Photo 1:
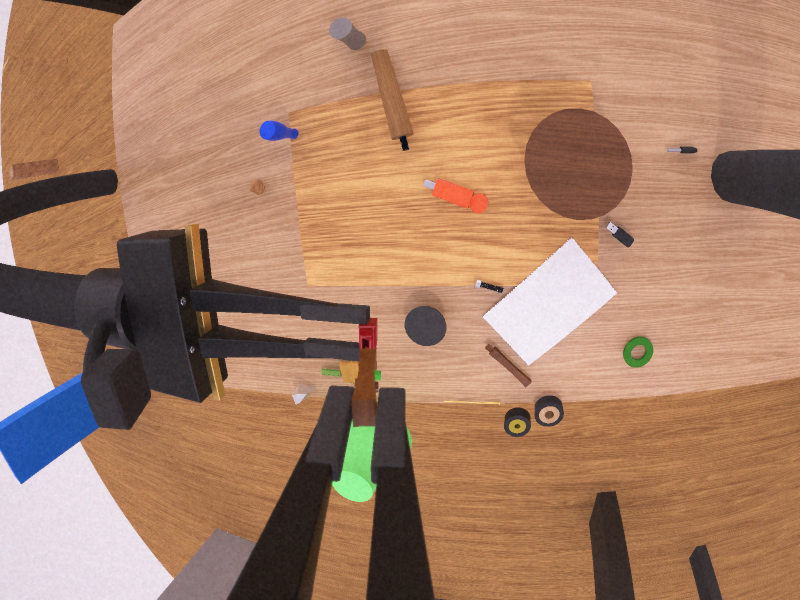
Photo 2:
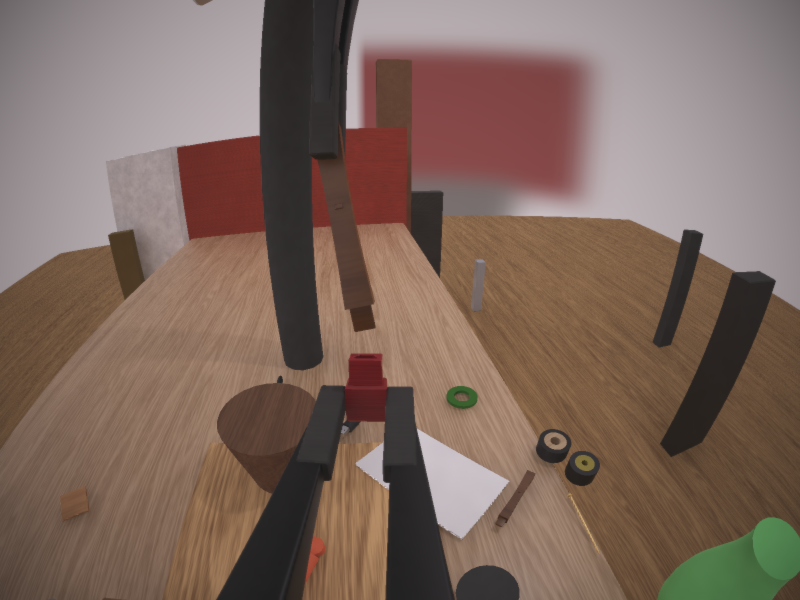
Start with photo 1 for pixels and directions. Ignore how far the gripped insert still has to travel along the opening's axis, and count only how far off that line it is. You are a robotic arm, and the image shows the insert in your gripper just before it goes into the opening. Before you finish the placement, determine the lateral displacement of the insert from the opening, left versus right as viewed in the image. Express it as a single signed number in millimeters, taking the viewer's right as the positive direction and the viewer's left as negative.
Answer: +2 mm
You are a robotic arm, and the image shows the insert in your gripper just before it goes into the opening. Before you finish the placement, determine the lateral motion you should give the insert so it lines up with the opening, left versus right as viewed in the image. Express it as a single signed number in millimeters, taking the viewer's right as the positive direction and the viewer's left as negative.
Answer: -2 mm
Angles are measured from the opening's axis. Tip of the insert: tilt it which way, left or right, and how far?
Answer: 2° to the right
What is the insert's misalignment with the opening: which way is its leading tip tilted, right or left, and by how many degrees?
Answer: Left, 2 degrees
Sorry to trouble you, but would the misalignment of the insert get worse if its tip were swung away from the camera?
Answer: Yes
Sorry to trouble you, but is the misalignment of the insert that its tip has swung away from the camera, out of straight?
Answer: Yes
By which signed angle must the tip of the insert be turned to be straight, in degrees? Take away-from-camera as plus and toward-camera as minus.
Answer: -12°
